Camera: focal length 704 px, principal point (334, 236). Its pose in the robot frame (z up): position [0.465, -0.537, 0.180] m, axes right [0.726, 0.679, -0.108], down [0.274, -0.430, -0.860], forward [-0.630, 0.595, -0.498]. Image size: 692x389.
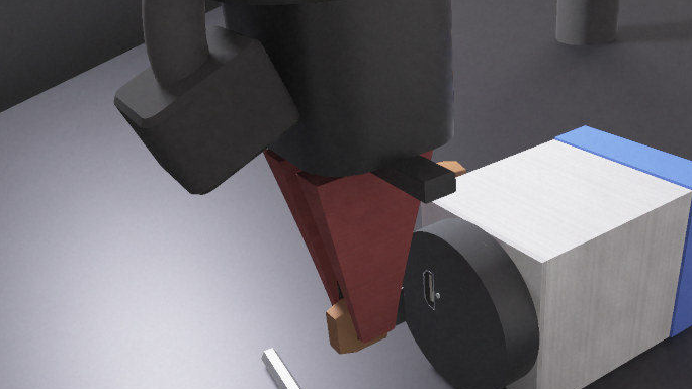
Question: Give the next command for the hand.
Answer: It's lined up and straight, so slide it straight in.

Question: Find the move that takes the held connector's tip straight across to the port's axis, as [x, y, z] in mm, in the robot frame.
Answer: [0.0, 0.0, 0.0]

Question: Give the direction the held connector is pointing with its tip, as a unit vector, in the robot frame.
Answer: [0.27, 0.96, 0.00]
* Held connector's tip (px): (401, 301)
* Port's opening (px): (429, 288)
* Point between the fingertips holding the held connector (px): (365, 325)
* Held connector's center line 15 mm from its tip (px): (364, 318)
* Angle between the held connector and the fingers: 90°
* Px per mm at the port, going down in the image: 2.9
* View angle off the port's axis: 61°
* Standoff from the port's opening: 12 mm
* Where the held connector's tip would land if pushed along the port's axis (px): (429, 288)
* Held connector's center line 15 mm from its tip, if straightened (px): (364, 318)
